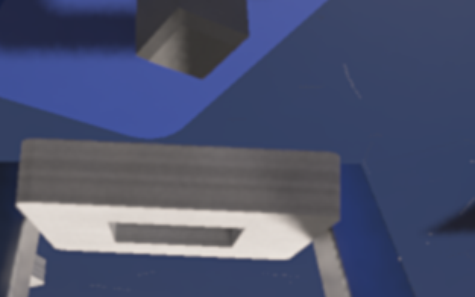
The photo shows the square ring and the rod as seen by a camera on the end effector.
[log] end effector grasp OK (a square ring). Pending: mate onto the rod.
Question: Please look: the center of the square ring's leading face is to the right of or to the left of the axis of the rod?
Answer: Left
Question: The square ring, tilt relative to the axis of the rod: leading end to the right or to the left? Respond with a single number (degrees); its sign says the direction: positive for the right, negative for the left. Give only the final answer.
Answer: 4
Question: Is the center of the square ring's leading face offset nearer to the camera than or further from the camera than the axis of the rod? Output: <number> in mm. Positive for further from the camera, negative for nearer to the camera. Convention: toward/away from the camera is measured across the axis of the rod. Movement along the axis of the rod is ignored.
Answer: 5.6
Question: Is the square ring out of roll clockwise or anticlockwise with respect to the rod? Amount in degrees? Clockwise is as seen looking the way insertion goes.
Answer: 30 degrees anticlockwise
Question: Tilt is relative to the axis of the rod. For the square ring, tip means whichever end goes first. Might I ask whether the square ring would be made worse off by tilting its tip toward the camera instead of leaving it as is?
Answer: Yes
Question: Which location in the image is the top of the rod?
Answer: x=192, y=53
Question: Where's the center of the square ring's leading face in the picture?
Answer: x=177, y=181
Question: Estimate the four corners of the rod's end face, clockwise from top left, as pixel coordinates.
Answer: x=181, y=25, x=236, y=46, x=201, y=79, x=148, y=60
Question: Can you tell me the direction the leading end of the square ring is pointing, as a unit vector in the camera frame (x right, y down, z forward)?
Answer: [0.04, -0.98, 0.21]
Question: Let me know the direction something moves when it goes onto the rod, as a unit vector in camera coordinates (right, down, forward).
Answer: [-0.01, -0.89, 0.46]
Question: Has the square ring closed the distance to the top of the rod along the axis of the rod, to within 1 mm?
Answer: No
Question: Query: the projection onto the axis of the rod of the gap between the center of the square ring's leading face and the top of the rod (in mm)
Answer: 26.8
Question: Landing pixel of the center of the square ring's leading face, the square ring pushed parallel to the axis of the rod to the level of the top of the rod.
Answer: x=175, y=70
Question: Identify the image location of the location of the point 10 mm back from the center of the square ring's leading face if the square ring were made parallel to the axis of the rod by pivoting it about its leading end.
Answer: x=177, y=227
